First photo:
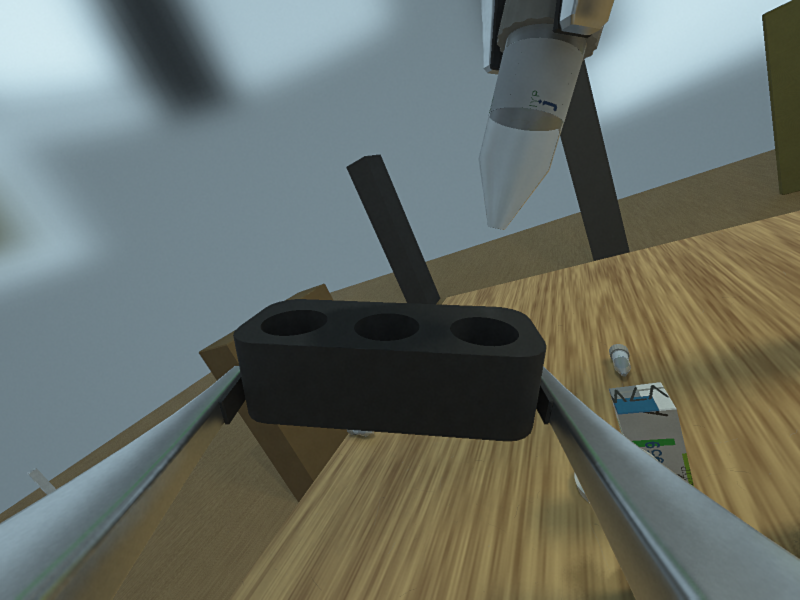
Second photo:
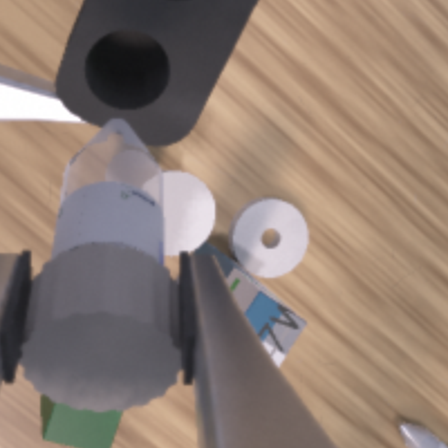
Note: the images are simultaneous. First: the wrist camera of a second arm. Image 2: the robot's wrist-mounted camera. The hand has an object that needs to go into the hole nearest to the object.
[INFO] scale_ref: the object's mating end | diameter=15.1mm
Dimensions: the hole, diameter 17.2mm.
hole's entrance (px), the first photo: (483, 330)
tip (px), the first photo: (496, 228)
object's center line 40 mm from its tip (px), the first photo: (551, 21)
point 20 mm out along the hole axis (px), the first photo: (491, 253)
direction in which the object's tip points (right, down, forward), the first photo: [-0.19, 0.94, 0.28]
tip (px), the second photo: (117, 127)
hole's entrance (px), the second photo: (127, 70)
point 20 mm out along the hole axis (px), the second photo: (123, 112)
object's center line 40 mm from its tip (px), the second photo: (103, 322)
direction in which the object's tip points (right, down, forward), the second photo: [0.00, -0.58, 0.82]
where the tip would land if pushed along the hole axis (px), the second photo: (122, 71)
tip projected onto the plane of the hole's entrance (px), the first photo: (486, 331)
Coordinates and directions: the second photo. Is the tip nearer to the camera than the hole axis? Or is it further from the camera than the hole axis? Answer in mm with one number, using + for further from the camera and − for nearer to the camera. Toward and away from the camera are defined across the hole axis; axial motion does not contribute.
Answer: 0.2
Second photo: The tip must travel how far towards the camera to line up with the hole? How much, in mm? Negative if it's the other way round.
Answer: 0.2
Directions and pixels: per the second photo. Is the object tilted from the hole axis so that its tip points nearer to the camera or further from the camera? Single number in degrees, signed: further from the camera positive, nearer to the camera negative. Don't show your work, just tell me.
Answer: -11.1
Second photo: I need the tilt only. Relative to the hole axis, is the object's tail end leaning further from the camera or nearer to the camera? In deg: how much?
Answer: further, 11.1 degrees
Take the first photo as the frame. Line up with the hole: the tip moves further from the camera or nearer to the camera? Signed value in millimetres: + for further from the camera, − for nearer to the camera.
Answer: 0.7
